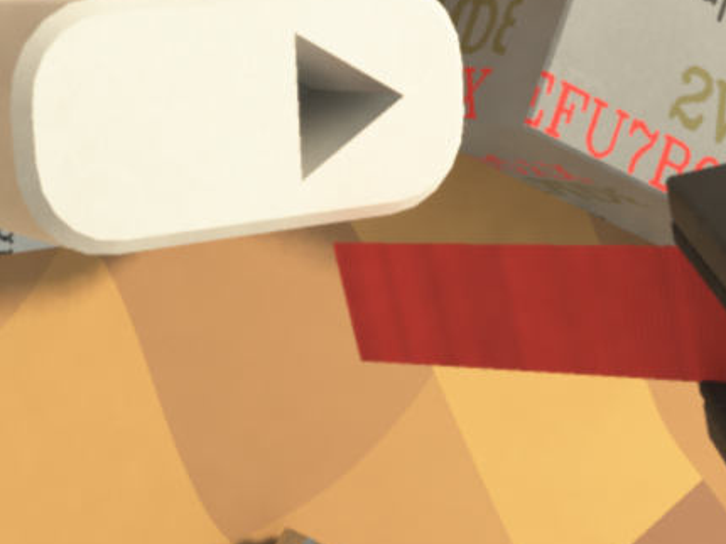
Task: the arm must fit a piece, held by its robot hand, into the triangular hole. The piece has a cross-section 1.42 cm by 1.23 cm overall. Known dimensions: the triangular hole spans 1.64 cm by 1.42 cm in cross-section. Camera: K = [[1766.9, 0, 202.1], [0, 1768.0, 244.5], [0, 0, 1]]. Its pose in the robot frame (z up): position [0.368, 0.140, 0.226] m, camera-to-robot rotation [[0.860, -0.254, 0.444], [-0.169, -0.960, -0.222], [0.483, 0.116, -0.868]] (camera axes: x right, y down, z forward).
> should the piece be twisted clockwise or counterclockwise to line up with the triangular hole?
clockwise
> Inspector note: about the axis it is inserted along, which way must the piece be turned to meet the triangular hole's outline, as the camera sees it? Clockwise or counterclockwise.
clockwise
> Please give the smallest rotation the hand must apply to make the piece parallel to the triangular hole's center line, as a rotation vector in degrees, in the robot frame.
[0, -22, 0]
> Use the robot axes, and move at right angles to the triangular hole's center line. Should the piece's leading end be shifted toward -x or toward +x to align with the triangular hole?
+x
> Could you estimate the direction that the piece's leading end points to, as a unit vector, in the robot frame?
[-0.37, 0.00, -0.93]
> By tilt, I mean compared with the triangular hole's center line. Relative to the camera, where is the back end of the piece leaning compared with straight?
Away from the camera
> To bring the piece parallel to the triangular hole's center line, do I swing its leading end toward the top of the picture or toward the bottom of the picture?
Up
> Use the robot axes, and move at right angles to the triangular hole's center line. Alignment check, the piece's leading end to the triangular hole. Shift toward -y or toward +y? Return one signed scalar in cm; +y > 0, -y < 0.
1.99
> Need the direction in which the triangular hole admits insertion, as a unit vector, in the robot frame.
[0.00, 0.00, -1.00]
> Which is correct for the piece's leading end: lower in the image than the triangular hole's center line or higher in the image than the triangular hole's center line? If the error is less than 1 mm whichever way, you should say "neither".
Lower
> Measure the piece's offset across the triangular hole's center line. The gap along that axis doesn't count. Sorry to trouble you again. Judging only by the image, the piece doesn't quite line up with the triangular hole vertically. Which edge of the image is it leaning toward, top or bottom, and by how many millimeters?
Bottom, 19.4 mm
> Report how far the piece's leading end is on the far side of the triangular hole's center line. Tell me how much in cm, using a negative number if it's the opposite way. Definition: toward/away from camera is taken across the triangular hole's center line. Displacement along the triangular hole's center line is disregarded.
0.51
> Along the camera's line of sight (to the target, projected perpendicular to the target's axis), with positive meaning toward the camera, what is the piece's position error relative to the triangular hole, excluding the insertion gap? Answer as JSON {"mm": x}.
{"mm": -5.1}
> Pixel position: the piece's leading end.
(363, 287)
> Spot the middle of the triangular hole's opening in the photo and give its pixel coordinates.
(334, 103)
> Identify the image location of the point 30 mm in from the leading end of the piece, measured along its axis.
(611, 294)
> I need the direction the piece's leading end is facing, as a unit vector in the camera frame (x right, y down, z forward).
[-0.77, -0.01, 0.64]
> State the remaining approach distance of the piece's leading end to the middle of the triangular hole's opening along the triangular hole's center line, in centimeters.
0.40 cm
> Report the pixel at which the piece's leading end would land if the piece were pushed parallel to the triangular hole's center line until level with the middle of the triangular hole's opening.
(342, 282)
